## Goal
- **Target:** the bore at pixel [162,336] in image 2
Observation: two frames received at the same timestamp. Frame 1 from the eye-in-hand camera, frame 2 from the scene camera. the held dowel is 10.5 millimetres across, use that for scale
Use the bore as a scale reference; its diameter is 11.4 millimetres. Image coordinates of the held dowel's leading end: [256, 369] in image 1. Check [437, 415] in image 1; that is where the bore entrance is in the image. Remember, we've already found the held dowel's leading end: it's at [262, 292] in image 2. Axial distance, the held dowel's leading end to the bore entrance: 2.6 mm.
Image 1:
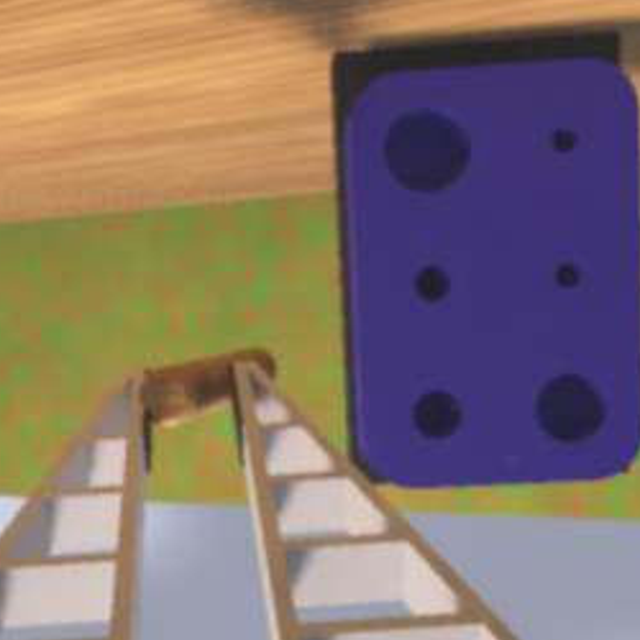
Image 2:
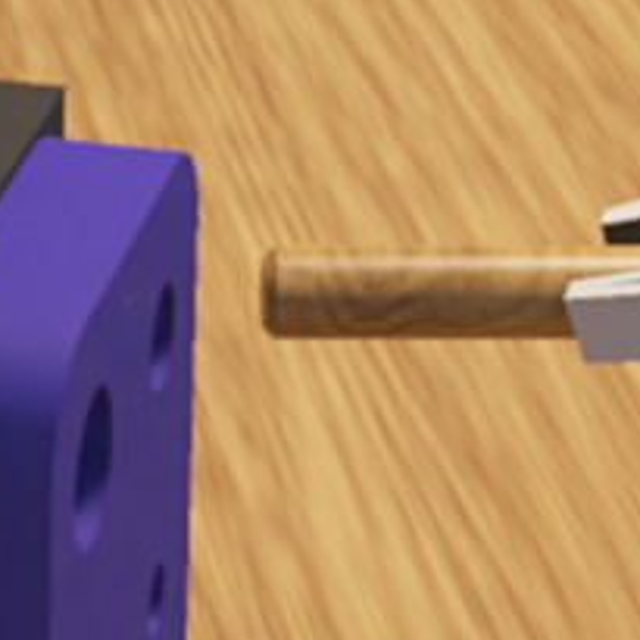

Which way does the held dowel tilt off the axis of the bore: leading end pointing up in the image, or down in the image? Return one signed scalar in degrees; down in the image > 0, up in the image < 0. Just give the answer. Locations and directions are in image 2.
6
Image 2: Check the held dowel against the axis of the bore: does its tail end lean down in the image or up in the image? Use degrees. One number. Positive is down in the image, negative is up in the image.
-6
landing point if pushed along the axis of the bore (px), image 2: [239, 290]
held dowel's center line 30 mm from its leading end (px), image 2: [531, 292]
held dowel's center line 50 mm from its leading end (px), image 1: [181, 392]
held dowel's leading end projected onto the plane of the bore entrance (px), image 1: [256, 368]
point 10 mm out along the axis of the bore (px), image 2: [260, 347]
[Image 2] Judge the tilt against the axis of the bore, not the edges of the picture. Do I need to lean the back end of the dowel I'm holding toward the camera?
Yes.
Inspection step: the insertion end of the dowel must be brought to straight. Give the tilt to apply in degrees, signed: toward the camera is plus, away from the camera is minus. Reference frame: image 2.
-15°
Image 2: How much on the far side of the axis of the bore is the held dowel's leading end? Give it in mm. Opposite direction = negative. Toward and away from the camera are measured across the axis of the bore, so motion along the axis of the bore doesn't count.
42.8
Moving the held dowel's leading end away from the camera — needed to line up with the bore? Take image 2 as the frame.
no
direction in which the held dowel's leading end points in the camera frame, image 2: [-1.00, 0.00, 0.00]
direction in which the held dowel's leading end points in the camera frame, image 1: [0.32, -0.10, 0.94]
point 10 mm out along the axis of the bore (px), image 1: [445, 420]
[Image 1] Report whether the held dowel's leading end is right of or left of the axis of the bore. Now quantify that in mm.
left, 41.8 mm
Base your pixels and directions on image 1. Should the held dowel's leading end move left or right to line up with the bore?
right
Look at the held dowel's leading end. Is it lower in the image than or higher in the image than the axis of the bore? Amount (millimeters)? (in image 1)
higher, 10.6 mm
